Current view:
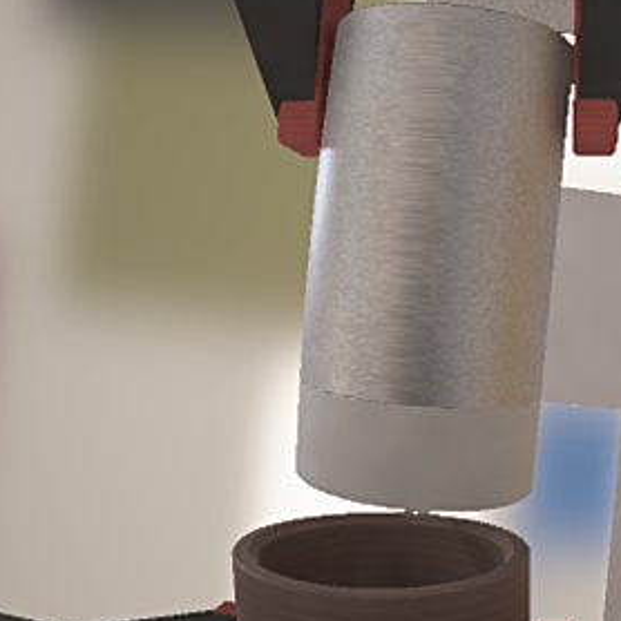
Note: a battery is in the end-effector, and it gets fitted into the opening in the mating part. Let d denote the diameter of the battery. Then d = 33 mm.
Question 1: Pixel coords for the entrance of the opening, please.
[381, 545]
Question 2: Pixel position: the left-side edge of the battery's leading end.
[295, 469]
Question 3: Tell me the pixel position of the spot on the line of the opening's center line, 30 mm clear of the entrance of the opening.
[379, 329]
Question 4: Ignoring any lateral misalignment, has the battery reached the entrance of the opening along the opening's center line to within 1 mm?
no
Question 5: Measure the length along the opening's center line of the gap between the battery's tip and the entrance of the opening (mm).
9 mm
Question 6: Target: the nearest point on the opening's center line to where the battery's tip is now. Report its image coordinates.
[379, 480]
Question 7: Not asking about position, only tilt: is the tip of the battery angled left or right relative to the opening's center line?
left
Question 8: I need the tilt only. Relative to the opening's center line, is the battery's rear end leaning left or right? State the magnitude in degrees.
right, 4°
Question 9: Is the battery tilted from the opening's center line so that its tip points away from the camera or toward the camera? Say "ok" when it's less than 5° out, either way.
ok
